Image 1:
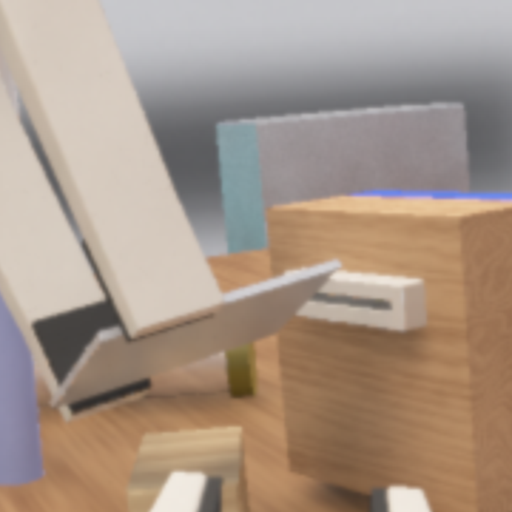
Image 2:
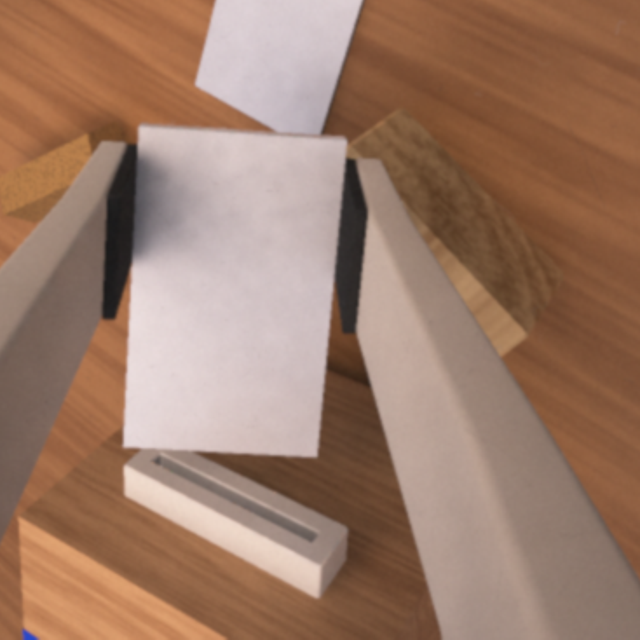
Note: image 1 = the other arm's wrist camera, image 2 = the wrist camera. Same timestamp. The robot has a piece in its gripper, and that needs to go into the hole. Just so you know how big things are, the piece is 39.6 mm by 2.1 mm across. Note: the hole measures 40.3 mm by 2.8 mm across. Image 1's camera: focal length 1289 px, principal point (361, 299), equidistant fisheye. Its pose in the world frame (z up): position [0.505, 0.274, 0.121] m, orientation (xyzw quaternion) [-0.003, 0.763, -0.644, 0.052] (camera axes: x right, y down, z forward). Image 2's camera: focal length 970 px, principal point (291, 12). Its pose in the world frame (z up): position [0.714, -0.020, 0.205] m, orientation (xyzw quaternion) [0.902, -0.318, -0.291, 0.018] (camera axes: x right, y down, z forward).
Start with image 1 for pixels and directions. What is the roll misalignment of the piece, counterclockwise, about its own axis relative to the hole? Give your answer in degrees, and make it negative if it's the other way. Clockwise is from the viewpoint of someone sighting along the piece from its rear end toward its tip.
32
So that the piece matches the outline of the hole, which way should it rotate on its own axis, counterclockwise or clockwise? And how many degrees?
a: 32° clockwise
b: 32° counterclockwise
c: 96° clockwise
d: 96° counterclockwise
a
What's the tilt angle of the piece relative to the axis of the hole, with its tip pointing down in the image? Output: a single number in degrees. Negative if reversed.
-5
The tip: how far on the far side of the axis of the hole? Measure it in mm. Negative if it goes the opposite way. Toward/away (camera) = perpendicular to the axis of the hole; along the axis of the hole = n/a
-1.8
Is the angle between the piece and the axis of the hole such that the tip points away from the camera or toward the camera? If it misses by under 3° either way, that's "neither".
neither
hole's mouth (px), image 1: (340, 300)
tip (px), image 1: (305, 298)
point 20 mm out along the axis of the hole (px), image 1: (280, 313)
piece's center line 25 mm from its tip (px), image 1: (227, 323)
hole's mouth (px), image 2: (232, 494)
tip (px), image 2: (220, 449)
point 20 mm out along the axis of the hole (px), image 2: (234, 414)
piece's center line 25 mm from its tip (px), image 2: (228, 339)
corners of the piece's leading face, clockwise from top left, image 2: (124, 441), (316, 451), (316, 458), (123, 447)
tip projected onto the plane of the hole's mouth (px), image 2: (219, 500)
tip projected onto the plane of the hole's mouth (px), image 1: (343, 290)
